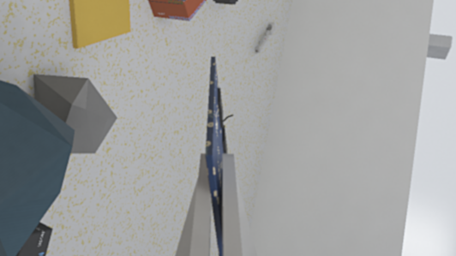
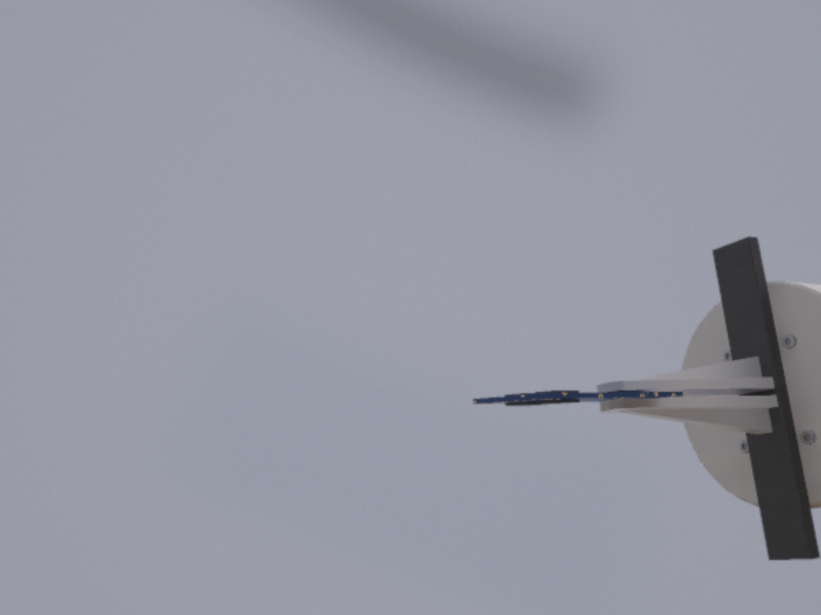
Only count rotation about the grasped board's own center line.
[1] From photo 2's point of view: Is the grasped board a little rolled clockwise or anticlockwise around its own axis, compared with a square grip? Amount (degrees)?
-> Clockwise, 7°
